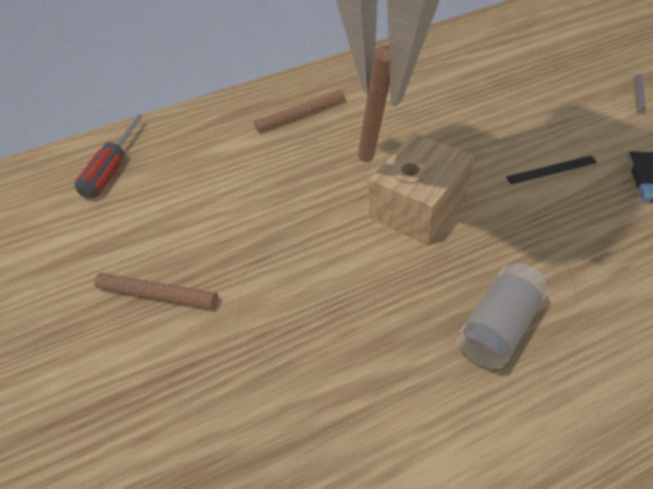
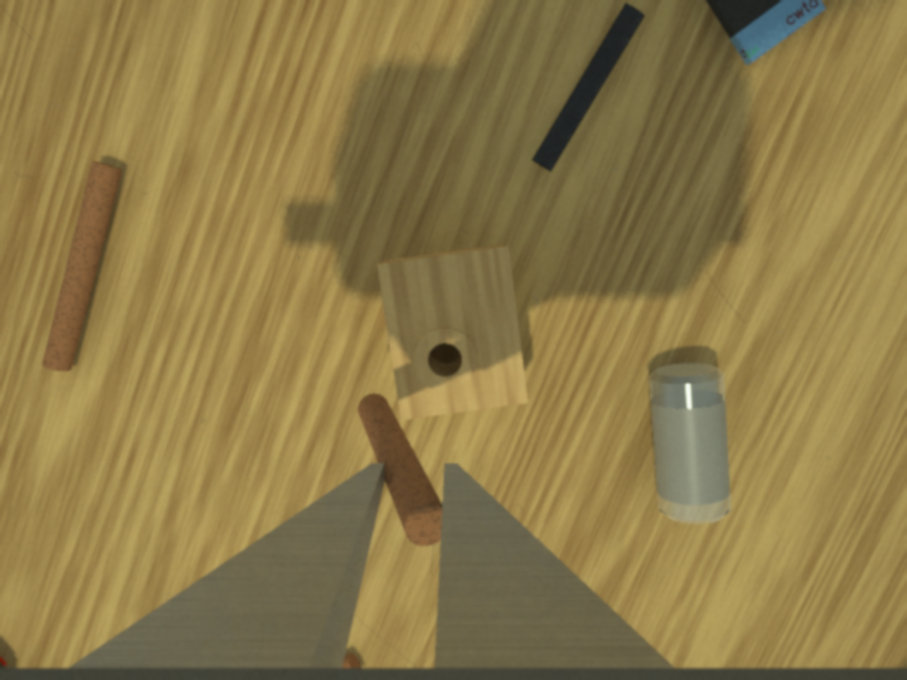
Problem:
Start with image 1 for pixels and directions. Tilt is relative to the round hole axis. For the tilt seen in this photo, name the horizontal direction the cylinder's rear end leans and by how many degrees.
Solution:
Right, 8°
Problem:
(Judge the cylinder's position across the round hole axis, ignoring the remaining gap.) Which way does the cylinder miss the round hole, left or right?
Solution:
left
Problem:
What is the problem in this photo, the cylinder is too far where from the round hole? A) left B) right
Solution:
A
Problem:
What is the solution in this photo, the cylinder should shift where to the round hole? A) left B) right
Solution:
B
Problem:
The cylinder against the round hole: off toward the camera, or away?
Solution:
away
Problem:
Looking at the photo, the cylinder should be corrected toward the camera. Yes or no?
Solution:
Yes
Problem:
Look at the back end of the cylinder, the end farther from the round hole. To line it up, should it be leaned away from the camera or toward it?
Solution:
Away
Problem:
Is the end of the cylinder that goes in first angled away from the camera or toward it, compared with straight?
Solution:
away
